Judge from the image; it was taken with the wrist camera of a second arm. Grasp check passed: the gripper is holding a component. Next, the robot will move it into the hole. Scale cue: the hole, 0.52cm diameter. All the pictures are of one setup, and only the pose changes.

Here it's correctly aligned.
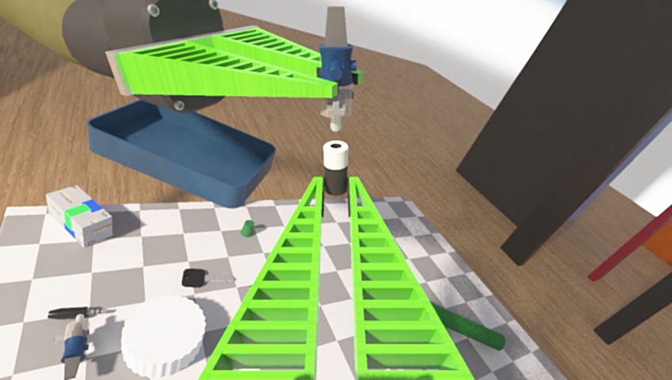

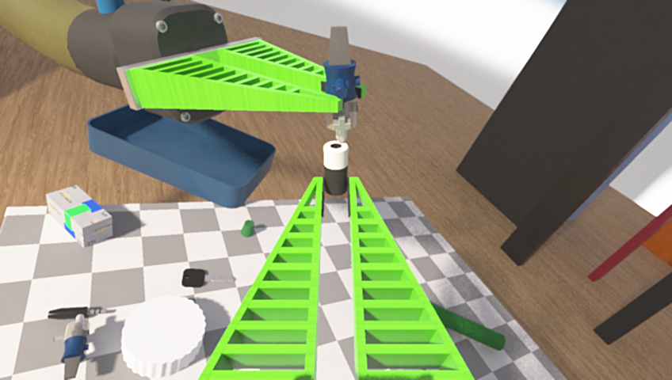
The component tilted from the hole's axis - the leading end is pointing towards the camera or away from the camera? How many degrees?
Away, 3°

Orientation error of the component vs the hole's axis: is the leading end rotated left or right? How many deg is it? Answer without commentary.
Right, 2°

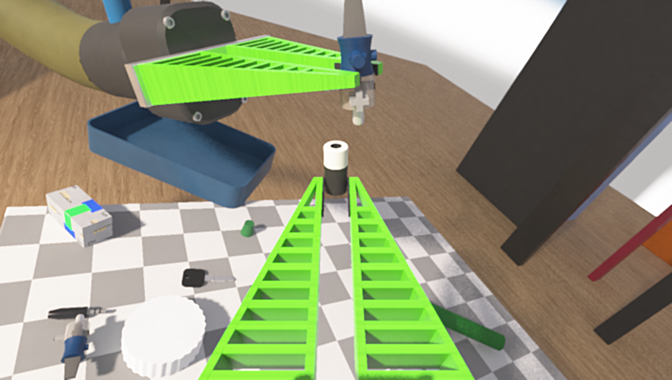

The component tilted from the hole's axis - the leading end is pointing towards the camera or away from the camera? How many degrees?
Towards, 3°

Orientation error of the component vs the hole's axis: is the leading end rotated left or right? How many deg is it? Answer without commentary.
Right, 5°
